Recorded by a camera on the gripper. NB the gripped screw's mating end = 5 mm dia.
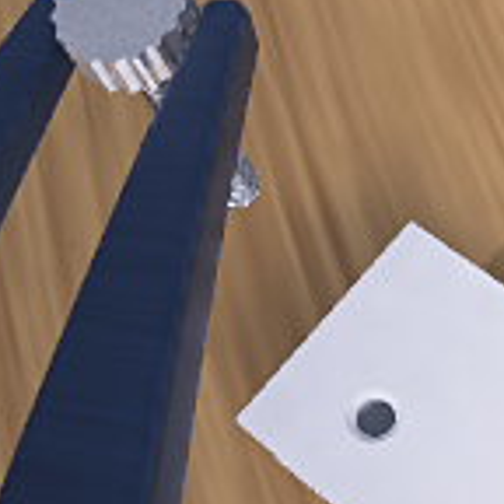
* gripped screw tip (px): (237, 187)
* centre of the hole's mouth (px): (373, 415)
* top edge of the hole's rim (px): (376, 396)
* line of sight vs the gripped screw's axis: 32°
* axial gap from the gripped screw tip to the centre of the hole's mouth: 76.3 mm
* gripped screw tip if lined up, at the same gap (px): (195, 179)
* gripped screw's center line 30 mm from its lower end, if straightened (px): (131, 21)
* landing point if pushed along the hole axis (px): (405, 421)
